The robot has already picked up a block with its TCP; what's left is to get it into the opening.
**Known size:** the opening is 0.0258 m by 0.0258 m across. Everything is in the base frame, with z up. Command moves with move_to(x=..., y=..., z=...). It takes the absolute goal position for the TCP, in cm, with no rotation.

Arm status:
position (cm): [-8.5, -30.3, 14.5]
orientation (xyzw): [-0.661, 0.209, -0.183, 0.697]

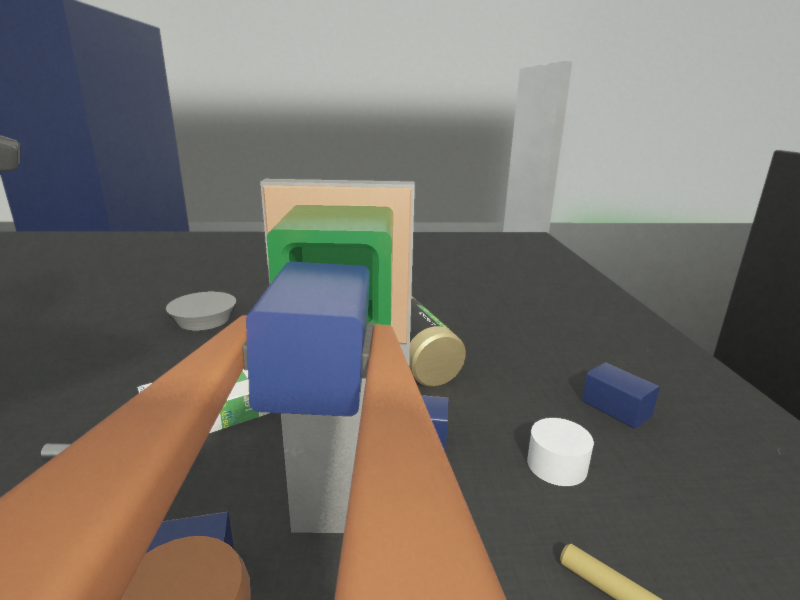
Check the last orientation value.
[-0.661, 0.209, -0.183, 0.697]
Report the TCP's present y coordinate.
-30.3
